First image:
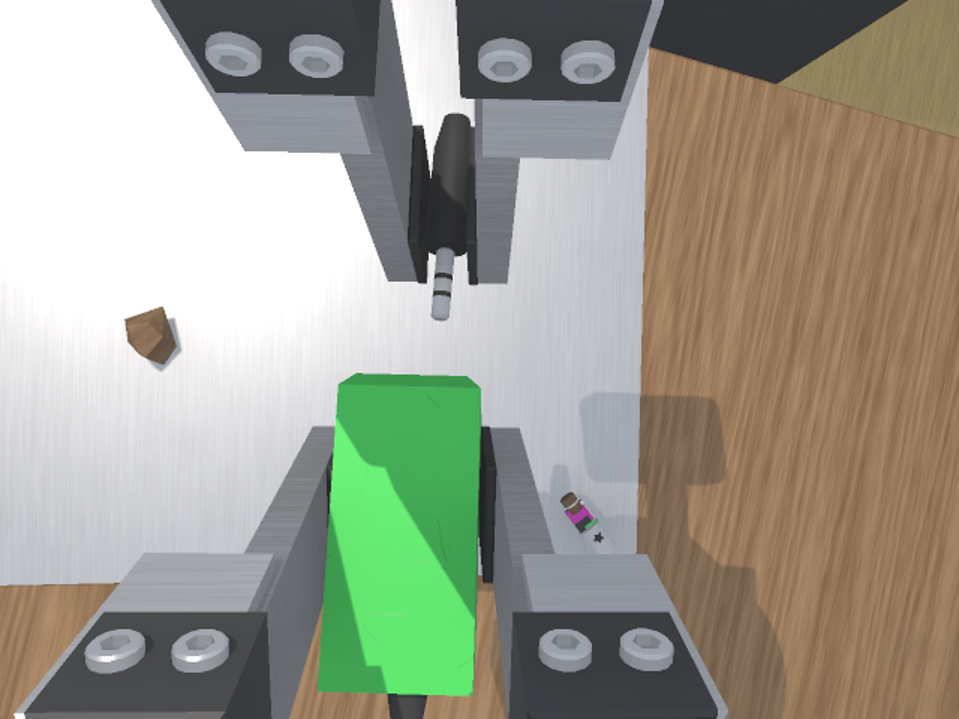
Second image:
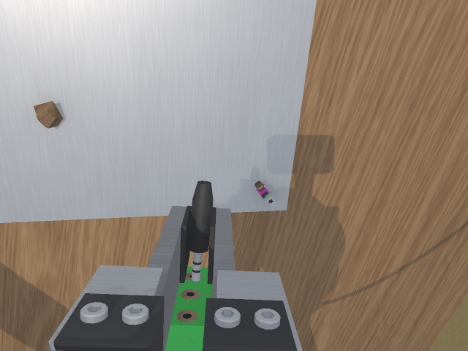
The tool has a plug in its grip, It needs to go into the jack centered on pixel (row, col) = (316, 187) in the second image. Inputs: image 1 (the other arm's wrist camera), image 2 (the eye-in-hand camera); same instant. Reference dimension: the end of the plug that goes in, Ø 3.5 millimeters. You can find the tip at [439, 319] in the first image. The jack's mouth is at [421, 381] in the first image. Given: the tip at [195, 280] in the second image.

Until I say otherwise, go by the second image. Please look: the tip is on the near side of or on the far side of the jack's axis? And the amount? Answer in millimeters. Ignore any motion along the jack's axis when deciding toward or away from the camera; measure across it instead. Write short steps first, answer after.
The second image: tip at [195, 280], jack at [187, 316]
The first image: tip at [439, 319], jack at [421, 381]
Let g be the gap along the axis, d the offset away from the second image's camera, and s the offset to the right in the second image
s ≈ 2.8 mm
In the second image it looks 13.8 mm out along the axis: 0.84 g + 0.55 d - 0.01 s = 13.8
In the first image it looks 12.0 mm out along the axis: 0.98 g - 0.19 d + 0.01 s = 12.0
Solving: g = 13.2 mm, d = 5.0 mm
Final answer: 5.0 mm to the far side

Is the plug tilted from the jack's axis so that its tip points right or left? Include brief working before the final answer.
Tip at [195, 280]
30 mm back along its center line: [201, 211]
If it were straight, that would be at [198, 210]
The difference has a component of 3.4 px right
At about 2.55 px/mm, that's 3.4 / 2.55 = 1.3 mm
Its rear end leans asin(1.3 / 30) = 2° that way, so its tip points left
Final answer: left

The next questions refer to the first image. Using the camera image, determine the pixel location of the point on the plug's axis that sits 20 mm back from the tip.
[448, 220]

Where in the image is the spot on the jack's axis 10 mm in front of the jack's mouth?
[423, 327]

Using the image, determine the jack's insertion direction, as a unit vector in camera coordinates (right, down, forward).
[-0.03, 0.98, -0.22]

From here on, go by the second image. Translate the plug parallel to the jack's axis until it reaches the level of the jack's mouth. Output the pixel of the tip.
[194, 308]

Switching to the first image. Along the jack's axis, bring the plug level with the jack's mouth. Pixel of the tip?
[437, 387]

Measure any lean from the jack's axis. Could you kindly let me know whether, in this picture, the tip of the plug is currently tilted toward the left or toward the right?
The tip is tilted toward the left.
